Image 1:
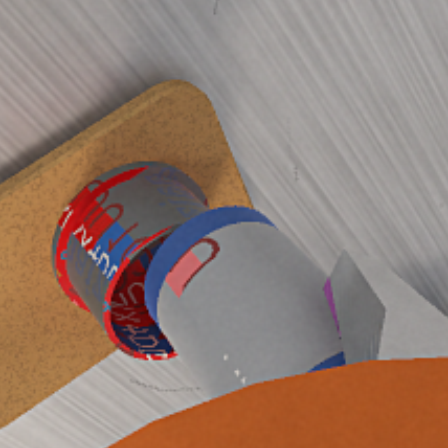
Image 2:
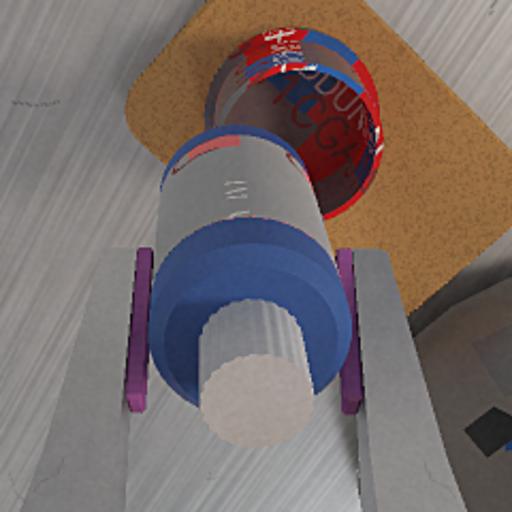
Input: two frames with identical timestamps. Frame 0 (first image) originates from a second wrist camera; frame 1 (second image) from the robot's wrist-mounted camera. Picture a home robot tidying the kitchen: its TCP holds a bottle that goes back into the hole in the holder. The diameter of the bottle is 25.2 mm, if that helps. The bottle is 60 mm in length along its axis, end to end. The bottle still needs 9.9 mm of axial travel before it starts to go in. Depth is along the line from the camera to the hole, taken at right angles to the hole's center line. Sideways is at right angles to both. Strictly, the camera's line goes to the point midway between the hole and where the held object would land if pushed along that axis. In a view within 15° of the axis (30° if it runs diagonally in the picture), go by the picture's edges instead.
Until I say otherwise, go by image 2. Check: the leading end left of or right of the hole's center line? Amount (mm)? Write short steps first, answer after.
Leading end at (234, 192), hole at (297, 147)
Gap along the axis ≈ 9.9 mm
Pushed straight in, it lands at (234, 173)
Its miss has a component of 65.8 px left
Scale that way ≈ 5.66 px/mm
Offset = 65.8 / 5.66 = 11.6 mm
Answer: Left, 11.6 mm
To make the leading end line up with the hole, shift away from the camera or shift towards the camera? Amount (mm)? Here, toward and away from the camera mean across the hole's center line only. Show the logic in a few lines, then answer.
Image 2: leading end at (234, 192), hole at (297, 147)
Image 1: leading end at (208, 265), hole at (178, 293)
Let g be the gap along the axis, d the offset away from image 2's camera, and s the offset to the right in image 2
s ≈ -11.6 mm
In image 2 it looks 5.0 mm out along the axis: 0.32 g + 0.94 d + 0.11 s = 5.0
In image 1 it looks -0.1 mm out along the axis: 0.7 g - 0.54 d + 0.46 s = -0.1
Solving: g = 10.0 mm, d = 3.3 mm
Answer: Towards, 3.3 mm
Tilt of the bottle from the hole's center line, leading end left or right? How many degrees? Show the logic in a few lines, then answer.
Leading end at (234, 192)
50 mm back along its center line: (251, 353)
If it were straight, that would be at (236, 343)
The difference has a component of 13.8 px right
At about 8.4 px/mm, that's 13.8 / 8.4 = 1.6 mm
Its tail end leans asin(1.6 / 50) = 2° that way, so its leading end points left
Answer: Left, 2 deg
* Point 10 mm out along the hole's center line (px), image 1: (205, 323)
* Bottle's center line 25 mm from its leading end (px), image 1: (286, 358)
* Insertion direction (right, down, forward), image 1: [-0.44, -0.48, 0.76]
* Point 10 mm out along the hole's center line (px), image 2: (302, 166)
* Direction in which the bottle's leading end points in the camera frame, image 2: [-0.02, -0.47, 0.88]
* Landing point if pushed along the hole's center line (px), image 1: (180, 237)
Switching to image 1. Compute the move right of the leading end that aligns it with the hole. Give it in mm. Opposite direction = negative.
-7.0
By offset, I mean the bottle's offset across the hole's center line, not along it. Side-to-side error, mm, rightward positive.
7.0 mm
